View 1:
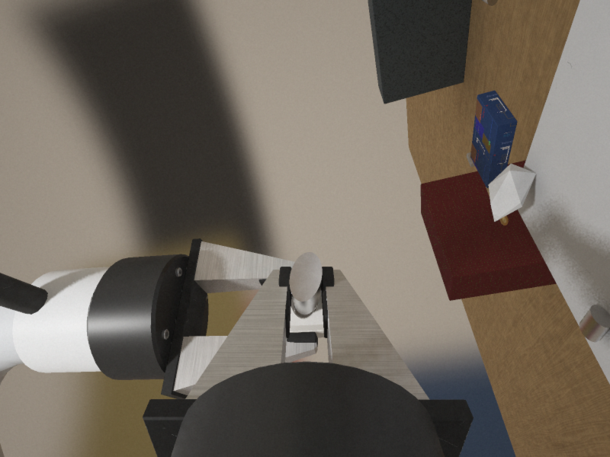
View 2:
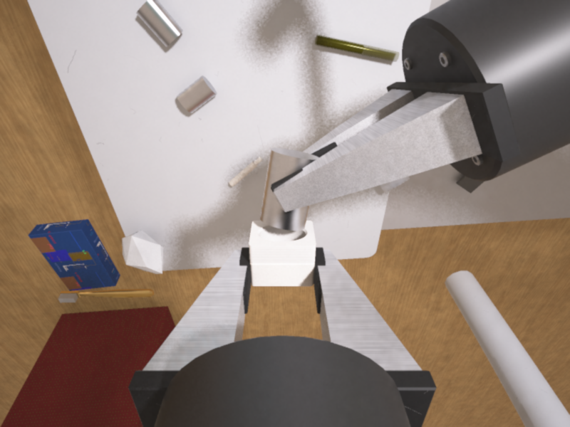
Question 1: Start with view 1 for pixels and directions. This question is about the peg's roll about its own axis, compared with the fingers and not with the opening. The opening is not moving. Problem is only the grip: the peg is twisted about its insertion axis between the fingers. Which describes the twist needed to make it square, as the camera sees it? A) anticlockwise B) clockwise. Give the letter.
A
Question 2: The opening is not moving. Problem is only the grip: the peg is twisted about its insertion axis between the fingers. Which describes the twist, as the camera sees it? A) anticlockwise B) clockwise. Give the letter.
B
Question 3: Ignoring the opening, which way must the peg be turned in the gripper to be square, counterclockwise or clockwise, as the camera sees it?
It must be turned counterclockwise in the gripper.
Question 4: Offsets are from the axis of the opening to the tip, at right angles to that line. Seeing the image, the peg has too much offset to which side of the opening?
The right
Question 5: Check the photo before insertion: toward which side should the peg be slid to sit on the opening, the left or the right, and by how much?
The left, 1.9 mm
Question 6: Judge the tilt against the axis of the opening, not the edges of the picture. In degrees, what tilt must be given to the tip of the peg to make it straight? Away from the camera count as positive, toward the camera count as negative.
-11°
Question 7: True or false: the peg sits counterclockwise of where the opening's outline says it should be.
False.
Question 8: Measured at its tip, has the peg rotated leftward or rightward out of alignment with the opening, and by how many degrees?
Leftward, 3°
